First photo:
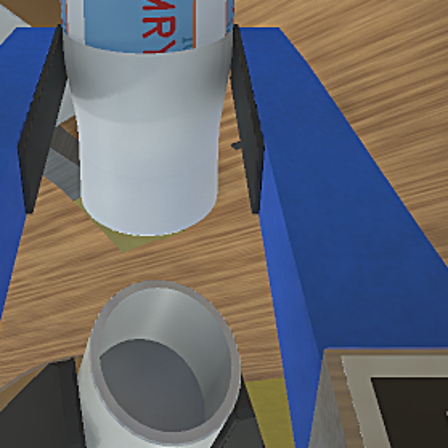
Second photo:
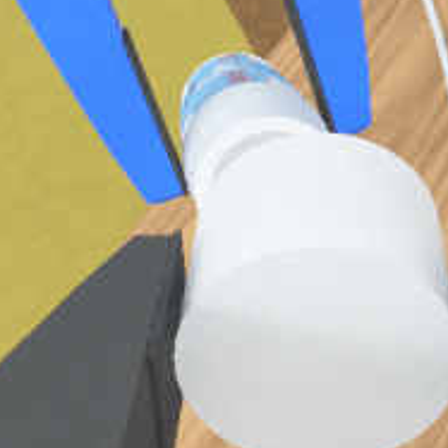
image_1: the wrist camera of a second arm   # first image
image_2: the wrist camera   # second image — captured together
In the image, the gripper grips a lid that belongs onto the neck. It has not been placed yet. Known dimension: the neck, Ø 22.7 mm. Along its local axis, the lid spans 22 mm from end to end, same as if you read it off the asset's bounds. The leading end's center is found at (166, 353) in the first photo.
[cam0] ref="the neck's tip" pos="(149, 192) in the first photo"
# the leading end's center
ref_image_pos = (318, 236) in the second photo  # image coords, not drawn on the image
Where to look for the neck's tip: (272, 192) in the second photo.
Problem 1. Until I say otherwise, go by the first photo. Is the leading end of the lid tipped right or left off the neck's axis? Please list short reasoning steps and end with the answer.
Leading end at (166, 353)
20 mm back along its center line: (143, 406)
If it were straight, that would be at (166, 439)
The difference has a component of 23.4 px left
At about 5.22 px/mm, that's 23.4 / 5.22 = 4.5 mm
Its back end leans asin(4.5 / 20) = 13° that way, so its leading end points right
So: Right

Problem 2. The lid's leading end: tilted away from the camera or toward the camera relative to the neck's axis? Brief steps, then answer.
Leading end at (166, 353)
20 mm back along its center line: (143, 406)
If it were straight, that would be at (166, 439)
The difference has a component of 27.9 px away from the camera
At about 5.06 px/mm, that's 27.9 / 5.06 = 5.5 mm
Its back end leans asin(5.5 / 20) = 16° that way, so its leading end points toward the camera
So: Toward

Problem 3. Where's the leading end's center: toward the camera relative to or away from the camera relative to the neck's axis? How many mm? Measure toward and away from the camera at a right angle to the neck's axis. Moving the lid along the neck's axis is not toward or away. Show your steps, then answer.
The first photo: leading end at (166, 353), neck at (149, 192)
The second photo: leading end at (318, 236), neck at (272, 192)
Let g be the gap along the axis, d the offset away from the first photo's camera, and s the offset to the right in the first photo
s ≈ 2.8 mm
In the first photo it looks 27.2 mm out along the axis: 0.82 g - 0.57 d + 0.01 s = 27.2
In the second photo it looks 6.9 mm out along the axis: 0.24 g + 0.97 d + 0.07 s = 6.9
Solving: g = 32.4 mm, d = -1.1 mm
So: Toward, 1.1 mm
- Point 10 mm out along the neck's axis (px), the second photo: (279, 207)
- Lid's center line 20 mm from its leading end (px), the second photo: (318, 351)
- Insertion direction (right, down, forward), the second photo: [-0.14, -0.22, 0.97]
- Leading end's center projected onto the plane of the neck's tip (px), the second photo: (288, 179)
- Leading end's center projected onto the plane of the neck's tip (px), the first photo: (166, 195)
